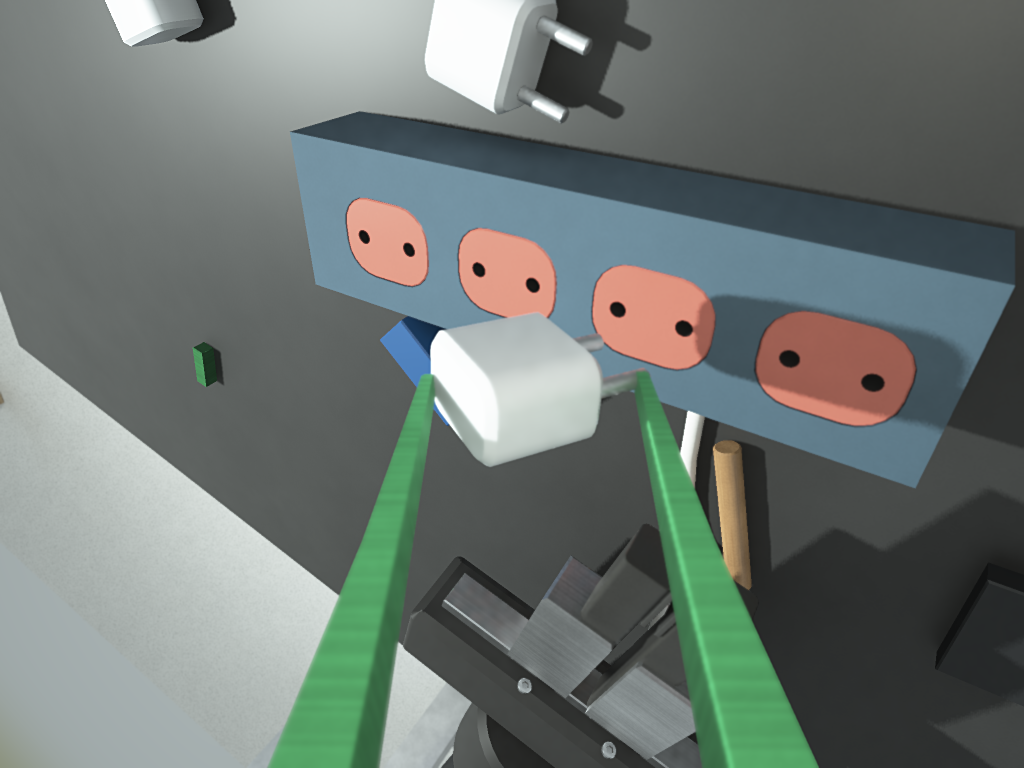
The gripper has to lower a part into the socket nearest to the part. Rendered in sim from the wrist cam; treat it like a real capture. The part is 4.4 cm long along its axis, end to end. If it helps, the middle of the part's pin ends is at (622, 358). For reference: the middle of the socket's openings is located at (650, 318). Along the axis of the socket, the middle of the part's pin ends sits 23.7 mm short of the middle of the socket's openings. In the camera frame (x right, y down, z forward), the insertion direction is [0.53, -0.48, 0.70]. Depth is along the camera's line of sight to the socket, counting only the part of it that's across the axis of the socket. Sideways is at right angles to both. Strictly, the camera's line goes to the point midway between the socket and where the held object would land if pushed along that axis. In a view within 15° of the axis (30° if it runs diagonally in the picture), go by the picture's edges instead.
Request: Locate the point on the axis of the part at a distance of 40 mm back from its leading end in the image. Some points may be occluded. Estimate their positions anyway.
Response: (472, 394)

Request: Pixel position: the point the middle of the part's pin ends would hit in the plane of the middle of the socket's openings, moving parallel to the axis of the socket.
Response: (658, 317)

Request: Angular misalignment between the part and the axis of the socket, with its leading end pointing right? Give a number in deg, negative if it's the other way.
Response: 28

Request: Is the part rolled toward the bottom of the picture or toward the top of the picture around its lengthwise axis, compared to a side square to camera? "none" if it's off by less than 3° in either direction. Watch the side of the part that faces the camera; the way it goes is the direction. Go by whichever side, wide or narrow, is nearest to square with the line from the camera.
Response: down

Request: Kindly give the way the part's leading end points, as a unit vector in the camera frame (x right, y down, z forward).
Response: [0.89, -0.21, 0.41]

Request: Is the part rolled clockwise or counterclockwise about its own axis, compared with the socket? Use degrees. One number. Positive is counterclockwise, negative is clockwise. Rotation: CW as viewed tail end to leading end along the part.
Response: 2

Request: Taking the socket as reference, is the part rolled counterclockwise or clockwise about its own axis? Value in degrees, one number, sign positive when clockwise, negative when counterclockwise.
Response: -2

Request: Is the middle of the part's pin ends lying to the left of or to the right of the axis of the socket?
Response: right

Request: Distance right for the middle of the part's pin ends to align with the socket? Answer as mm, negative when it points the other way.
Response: -1
